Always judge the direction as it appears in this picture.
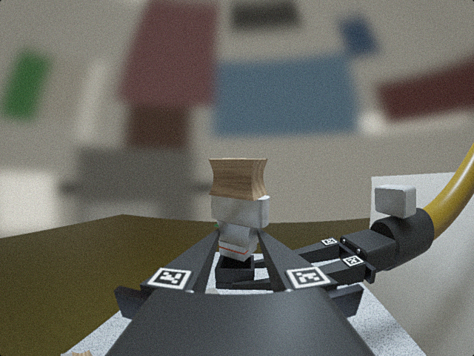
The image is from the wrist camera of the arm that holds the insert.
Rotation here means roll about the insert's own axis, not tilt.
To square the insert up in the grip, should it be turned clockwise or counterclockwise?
Counterclockwise
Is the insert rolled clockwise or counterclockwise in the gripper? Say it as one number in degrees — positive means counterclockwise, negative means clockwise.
-30
